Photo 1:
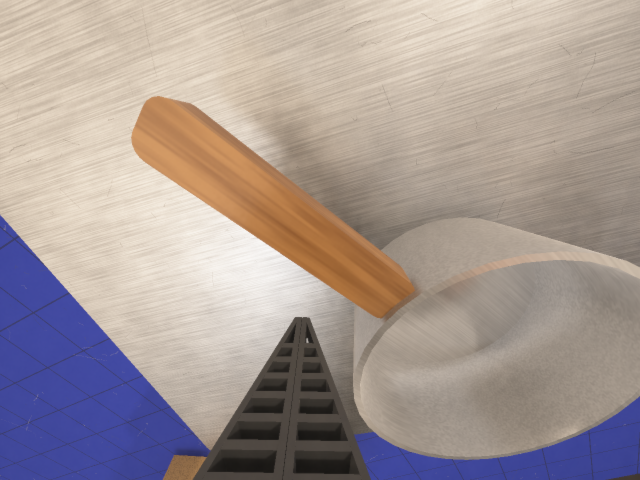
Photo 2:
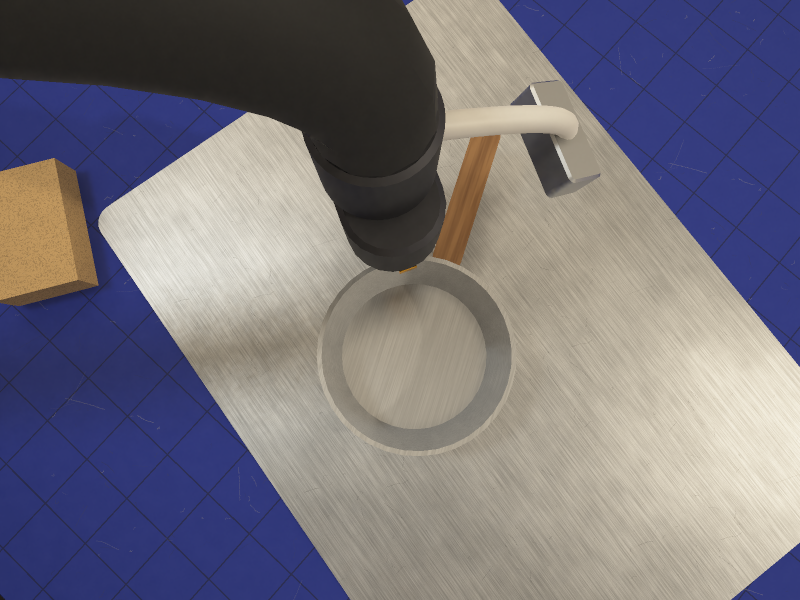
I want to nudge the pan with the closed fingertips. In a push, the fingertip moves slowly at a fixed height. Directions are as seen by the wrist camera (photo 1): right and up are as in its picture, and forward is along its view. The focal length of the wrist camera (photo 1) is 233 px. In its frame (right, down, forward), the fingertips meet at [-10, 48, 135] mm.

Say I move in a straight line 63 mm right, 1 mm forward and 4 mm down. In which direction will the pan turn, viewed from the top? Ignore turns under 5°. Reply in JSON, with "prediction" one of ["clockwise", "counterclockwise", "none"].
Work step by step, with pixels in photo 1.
The push goes from [302, 323] to [410, 330].
In photo 1, it goes mostly right.
The center of mass is at [452, 318]. Projected to the push's height, it's at [463, 334].
The push's line passes through the center of mass.
Pushing right, through the center of mass, slides it with almost no turn.
Answer: {"prediction": "none"}

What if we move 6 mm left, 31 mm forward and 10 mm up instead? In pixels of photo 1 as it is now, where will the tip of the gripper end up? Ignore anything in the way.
[296, 293]

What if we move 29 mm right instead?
[353, 323]
